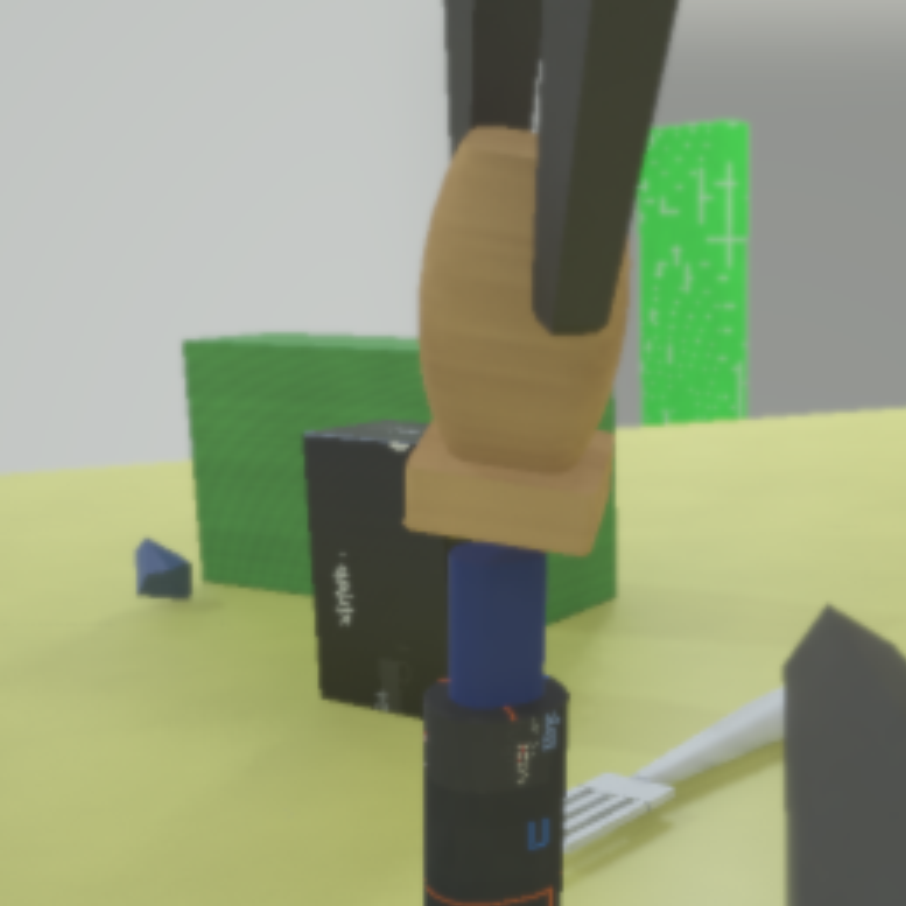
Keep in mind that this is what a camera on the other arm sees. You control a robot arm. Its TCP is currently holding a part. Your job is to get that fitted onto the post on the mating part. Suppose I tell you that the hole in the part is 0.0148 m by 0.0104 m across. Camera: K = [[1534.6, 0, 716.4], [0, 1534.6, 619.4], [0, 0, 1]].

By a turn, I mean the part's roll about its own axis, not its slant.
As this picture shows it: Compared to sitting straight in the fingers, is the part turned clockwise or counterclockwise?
Clockwise

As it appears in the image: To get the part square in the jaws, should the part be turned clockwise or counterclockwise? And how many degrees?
31° counterclockwise

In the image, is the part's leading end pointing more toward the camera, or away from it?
Away
